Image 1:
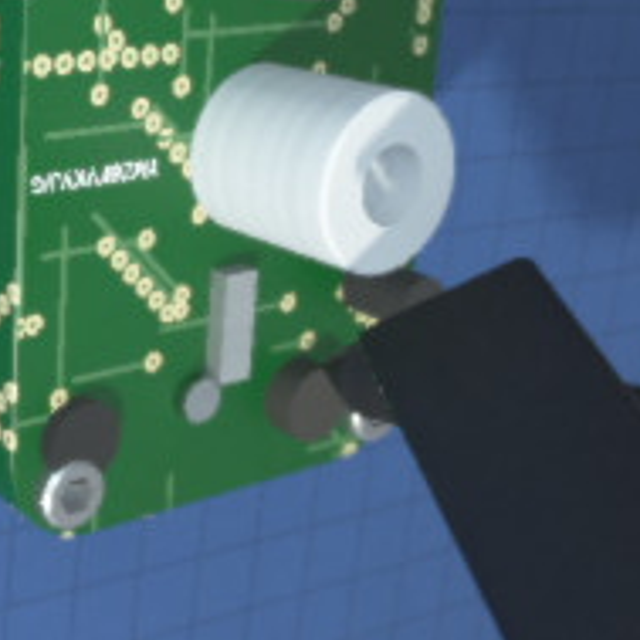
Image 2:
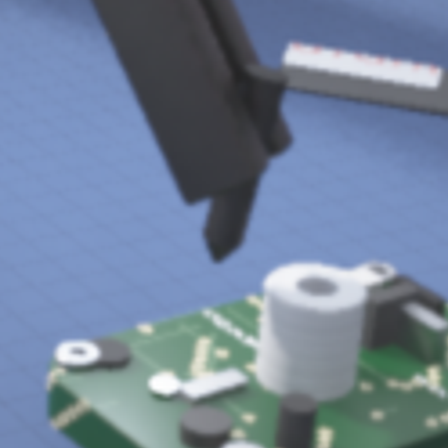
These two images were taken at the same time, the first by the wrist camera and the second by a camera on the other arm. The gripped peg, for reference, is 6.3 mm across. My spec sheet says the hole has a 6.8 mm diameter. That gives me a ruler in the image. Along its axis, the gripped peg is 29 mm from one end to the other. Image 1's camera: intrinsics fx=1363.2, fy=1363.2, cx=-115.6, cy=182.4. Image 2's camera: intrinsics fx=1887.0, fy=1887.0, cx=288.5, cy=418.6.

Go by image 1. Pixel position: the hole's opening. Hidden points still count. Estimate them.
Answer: (392, 185)
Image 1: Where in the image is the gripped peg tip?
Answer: (328, 366)
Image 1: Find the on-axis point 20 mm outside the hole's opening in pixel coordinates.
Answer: (631, 252)
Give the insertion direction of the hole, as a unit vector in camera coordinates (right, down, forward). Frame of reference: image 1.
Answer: [-0.48, -0.22, 0.85]
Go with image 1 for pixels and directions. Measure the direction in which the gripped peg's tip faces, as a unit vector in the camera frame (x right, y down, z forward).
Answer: [-0.52, -0.07, 0.85]
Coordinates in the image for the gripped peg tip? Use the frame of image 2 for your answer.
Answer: (216, 262)
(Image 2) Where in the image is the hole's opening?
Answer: (317, 286)
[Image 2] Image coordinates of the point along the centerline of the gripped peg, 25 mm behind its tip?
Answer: (259, 102)
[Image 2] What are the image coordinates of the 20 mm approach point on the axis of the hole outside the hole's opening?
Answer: (333, 160)
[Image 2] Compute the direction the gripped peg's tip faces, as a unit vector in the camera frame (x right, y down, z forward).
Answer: [-0.26, 0.86, 0.43]
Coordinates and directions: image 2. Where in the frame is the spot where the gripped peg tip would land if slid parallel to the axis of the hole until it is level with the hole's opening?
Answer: (214, 280)
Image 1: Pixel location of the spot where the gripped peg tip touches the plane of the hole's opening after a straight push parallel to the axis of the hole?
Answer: (300, 353)
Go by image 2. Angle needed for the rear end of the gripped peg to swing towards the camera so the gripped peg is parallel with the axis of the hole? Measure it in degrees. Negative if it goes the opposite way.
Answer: 3.6
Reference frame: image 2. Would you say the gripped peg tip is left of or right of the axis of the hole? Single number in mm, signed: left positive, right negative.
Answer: 15.1
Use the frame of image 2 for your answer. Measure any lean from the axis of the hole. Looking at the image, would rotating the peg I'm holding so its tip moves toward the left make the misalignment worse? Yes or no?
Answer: Yes
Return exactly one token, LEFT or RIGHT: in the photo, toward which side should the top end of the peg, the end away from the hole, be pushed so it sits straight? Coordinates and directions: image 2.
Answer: LEFT
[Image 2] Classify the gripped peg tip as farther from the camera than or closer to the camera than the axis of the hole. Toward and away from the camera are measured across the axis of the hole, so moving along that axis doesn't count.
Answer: Closer
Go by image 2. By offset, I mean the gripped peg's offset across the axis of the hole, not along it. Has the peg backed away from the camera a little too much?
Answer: No
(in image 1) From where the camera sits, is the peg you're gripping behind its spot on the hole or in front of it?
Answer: In front
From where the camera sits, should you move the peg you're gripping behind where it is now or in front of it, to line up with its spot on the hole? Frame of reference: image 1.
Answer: Behind
